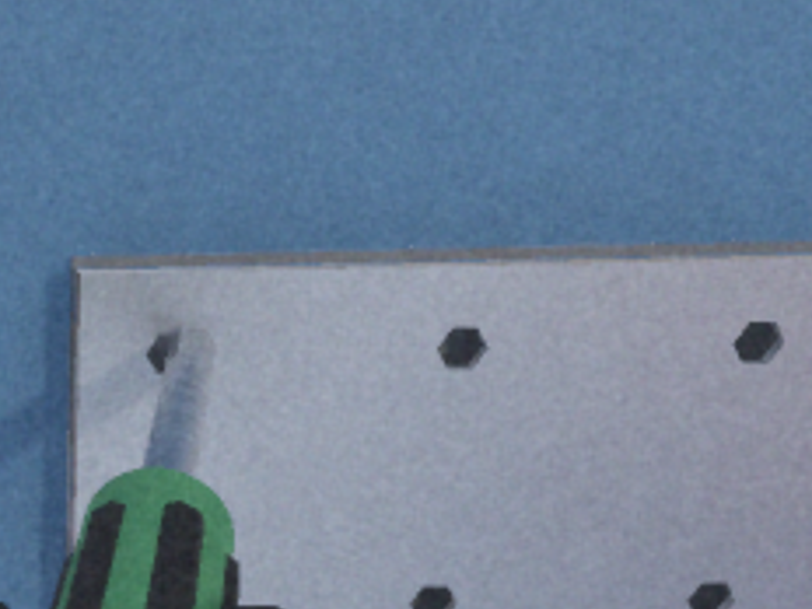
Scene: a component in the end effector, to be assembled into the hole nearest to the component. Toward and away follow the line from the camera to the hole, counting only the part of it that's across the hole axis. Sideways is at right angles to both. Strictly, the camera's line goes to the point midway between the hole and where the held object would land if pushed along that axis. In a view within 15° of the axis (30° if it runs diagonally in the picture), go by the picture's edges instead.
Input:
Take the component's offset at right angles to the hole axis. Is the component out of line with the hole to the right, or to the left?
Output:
right
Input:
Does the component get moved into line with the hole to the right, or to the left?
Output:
left
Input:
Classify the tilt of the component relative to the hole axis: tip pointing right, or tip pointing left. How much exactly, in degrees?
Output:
right, 14°
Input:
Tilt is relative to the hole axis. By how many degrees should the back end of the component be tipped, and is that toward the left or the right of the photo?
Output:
14°, toward the right.
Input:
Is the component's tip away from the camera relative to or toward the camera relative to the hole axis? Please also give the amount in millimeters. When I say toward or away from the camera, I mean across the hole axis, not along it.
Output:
toward, 0.1 mm
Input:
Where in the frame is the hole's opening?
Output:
(170, 354)
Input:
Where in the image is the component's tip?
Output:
(193, 343)
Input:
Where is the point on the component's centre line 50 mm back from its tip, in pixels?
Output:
(156, 538)
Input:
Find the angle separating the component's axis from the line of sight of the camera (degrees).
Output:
22°
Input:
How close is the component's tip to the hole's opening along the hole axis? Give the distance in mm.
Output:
0.7 mm
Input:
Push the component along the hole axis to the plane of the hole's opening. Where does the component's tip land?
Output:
(192, 341)
